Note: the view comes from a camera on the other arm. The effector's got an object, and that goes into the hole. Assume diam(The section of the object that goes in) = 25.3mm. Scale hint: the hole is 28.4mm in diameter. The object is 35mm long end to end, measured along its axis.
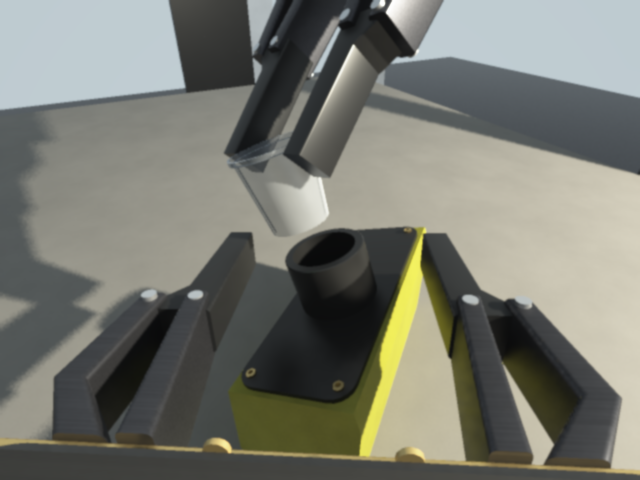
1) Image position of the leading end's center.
(300, 222)
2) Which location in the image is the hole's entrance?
(323, 248)
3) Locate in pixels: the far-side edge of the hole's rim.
(318, 235)
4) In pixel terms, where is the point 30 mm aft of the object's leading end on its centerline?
(274, 155)
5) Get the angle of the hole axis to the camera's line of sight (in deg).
63°
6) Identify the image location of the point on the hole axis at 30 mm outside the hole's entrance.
(302, 185)
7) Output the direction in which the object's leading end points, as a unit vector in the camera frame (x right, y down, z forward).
[0.33, 0.86, 0.39]
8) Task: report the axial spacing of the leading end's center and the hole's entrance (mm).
13.8 mm
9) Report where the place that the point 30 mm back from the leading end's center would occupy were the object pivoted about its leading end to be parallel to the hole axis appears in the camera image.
(276, 155)
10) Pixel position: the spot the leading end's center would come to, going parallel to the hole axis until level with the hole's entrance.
(310, 249)
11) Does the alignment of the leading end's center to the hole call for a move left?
no
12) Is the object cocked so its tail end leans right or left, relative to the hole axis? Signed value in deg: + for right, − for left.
-2
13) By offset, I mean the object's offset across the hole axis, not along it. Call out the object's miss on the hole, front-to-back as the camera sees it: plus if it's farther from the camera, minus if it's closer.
+3.1 mm
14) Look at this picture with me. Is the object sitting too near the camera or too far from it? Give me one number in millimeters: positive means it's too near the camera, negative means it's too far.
-3.1 mm
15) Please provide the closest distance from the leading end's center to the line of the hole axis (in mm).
6.5 mm
